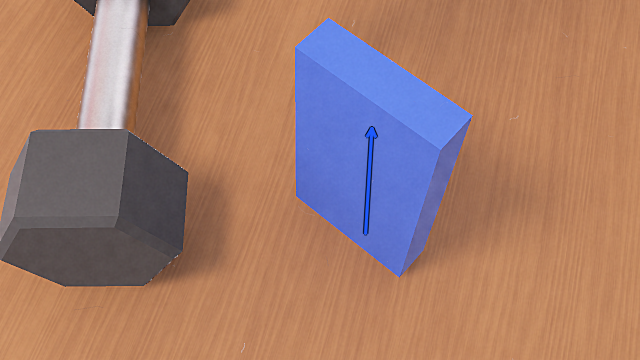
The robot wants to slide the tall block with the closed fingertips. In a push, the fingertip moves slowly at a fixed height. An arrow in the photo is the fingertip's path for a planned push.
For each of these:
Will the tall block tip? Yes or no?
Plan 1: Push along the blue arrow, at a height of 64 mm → Yes
